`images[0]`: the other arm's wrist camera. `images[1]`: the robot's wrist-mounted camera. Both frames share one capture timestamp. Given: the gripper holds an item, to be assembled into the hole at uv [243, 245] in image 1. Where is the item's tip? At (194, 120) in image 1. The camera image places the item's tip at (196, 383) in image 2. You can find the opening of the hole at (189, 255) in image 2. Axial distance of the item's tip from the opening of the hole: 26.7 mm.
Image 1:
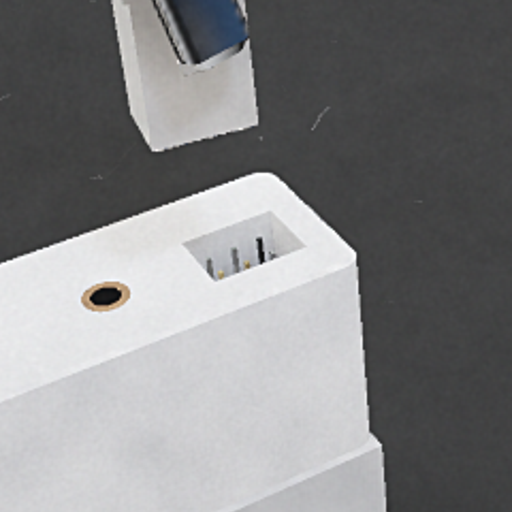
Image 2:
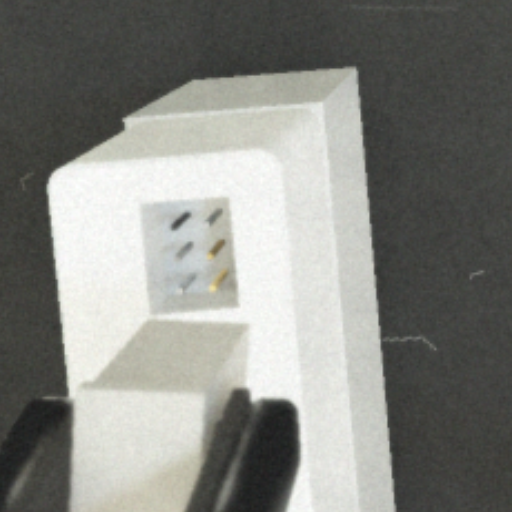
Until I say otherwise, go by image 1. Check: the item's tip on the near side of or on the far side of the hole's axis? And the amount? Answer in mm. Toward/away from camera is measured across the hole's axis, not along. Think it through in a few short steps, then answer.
Image 1: tip at (194, 120), hole at (243, 245)
Image 2: tip at (196, 383), hole at (189, 255)
Let g be the gap along the axis, d the offset away from image 1's camera, and s the offset to the right in image 1
s ≈ -4.5 mm
In image 1 it looks 16.8 mm out along the axis: 0.82 g + 0.57 d + 0.01 s = 16.8
In image 2 it looks 9.9 mm across the axis (right is positive): -0.9 d - 0.43 s = 9.9
Solving: g = 26.7 mm, d = -8.8 mm
Final answer: Near side, 8.8 mm

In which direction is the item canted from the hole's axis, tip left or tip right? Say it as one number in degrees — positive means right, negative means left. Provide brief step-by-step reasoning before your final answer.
Tip at (194, 120)
10 mm back along its center line: (184, 52)
If it were straight, that would be at (184, 52)
The difference has a component of 0.0 px right
At about 7.92 px/mm, that's 0.0 / 7.92 = 0.0 mm
Its rear end leans asin(0.0 / 10) = 0° that way
Final answer: 0

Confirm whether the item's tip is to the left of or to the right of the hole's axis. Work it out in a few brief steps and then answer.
Tip at (194, 120), hole at (243, 245)
Gap along the axis ≈ 26.7 mm
Pushed straight in, it lands at (217, 285)
Its miss has a component of 31.4 px left
Scale that way ≈ 7.02 px/mm
Offset = 31.4 / 7.02 = 4.5 mm
Final answer: Left

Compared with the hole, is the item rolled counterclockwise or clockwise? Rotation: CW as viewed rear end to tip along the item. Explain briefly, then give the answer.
Across its tip, its midline runs from (141, 134) to (245, 107)
Matched to the hole, that would run from (144, 137) to (242, 104)
So it's rolled about 8° clockwise
Final answer: Clockwise

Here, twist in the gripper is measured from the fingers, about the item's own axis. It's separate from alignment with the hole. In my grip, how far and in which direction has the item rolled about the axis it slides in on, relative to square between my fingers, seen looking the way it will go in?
3° clockwise

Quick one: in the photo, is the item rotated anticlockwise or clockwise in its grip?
It's rotated clockwise in its grip.
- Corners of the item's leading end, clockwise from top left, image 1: (131, 115), (232, 89), (258, 126), (152, 153)
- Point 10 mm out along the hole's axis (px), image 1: (236, 187)
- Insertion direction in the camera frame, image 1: [0.09, 0.84, 0.53]
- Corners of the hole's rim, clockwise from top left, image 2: (138, 203), (229, 195), (240, 307), (149, 316)
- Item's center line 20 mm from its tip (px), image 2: (145, 461)
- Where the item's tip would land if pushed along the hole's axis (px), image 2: (246, 307)
